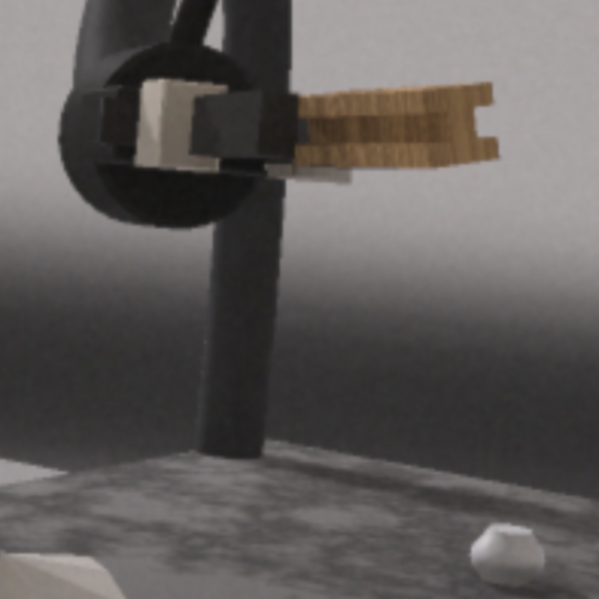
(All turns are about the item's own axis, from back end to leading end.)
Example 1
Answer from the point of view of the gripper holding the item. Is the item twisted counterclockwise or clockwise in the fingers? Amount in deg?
clockwise, 12°
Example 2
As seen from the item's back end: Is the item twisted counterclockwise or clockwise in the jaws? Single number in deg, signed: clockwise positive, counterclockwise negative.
+12
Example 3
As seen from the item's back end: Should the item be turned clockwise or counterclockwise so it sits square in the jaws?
counterclockwise
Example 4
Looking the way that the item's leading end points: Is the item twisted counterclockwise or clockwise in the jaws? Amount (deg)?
clockwise, 12°
